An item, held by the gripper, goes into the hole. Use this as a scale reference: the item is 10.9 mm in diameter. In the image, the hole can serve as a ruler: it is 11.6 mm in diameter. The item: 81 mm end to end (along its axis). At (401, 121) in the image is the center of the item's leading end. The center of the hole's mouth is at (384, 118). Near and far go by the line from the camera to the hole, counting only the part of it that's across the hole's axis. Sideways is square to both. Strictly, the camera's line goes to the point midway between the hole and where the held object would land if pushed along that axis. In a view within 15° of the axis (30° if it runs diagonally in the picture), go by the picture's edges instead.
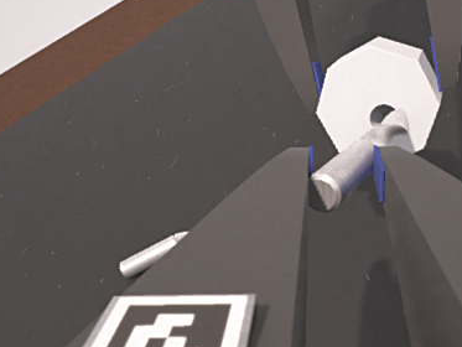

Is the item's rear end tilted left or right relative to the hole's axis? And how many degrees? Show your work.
Leading end at (401, 121)
50 mm back along its center line: (359, 159)
If it were straight, that would be at (383, 168)
The difference has a component of 25.1 px left
At about 3.24 px/mm, that's 25.1 / 3.24 = 7.7 mm
Its rear end leans asin(7.7 / 50) = 9° that way, so its leading end points right
Final answer: Left, 9°
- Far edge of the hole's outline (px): (378, 131)
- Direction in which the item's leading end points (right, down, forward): [0.40, -0.32, 0.86]
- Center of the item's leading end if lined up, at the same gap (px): (383, 118)
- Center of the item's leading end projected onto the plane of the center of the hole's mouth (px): (401, 121)
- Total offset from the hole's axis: 7.0 mm
